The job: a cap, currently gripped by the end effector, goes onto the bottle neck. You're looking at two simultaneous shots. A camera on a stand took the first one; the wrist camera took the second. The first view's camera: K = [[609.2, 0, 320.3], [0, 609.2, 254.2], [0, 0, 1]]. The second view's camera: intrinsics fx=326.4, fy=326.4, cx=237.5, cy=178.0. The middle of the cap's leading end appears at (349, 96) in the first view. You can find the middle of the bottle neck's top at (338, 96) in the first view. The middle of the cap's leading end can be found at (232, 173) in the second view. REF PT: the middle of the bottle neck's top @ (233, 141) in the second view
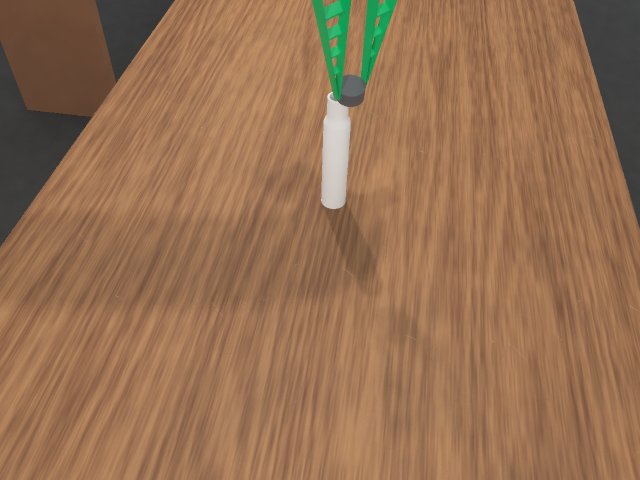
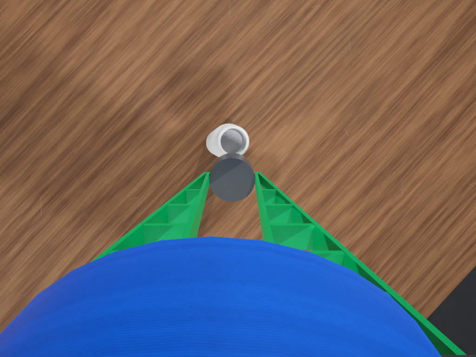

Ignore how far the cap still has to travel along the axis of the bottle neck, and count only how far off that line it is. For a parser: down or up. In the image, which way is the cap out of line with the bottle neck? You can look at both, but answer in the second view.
down
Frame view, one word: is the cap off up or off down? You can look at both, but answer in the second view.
down
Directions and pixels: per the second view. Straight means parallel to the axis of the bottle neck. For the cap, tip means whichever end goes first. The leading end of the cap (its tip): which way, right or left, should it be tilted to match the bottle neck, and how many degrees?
Left, 7°
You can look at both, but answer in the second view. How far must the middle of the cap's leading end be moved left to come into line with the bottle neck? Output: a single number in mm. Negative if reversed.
-2
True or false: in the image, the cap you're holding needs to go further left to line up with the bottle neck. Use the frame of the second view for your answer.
False
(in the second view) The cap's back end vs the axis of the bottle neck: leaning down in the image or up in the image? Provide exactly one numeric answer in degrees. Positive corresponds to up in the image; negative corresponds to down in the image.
-11
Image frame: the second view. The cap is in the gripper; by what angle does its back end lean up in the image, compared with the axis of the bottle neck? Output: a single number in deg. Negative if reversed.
-11
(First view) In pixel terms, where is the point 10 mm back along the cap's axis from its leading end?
(350, 86)
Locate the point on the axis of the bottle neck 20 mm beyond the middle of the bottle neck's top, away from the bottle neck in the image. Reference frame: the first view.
(339, 73)
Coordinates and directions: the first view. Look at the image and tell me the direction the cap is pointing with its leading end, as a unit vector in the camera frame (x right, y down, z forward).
[-0.03, 0.49, 0.87]
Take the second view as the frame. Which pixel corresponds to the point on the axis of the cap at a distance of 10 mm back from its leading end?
(232, 179)
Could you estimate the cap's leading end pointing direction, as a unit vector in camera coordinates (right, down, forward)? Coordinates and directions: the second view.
[0.00, -0.30, 0.95]
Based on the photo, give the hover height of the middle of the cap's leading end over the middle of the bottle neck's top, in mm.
10 mm
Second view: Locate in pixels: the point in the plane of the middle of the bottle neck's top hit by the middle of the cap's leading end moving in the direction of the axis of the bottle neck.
(230, 172)
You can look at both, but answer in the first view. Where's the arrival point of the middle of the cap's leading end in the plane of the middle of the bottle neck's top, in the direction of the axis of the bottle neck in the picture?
(349, 107)
